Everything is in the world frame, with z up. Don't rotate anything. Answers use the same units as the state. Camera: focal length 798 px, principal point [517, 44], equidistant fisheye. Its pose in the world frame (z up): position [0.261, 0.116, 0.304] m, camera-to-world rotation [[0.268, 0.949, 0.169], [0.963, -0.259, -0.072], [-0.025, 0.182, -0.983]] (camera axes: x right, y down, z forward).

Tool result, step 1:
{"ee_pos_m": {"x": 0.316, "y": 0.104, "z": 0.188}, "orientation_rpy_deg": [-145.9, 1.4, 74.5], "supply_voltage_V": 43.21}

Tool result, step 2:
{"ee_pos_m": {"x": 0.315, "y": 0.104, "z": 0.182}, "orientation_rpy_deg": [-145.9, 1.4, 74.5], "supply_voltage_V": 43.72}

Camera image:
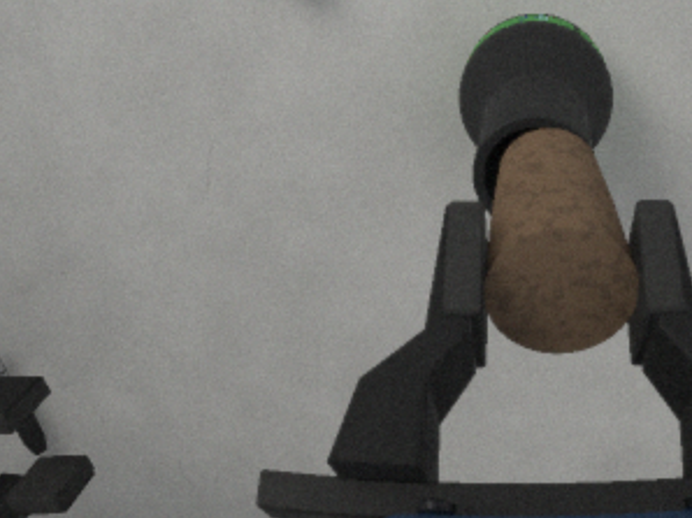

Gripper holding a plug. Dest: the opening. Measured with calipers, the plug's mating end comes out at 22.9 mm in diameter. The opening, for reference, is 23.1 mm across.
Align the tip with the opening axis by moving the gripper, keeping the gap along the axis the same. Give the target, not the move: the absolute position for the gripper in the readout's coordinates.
{"x": 0.321, "y": 0.099, "z": 0.182}

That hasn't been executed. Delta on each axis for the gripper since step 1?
{"x": -0.001, "y": 0.000, "z": -0.006}

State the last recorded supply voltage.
43.72 V

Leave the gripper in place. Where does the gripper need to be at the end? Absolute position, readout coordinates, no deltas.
{"x": 0.315, "y": 0.104, "z": 0.182}
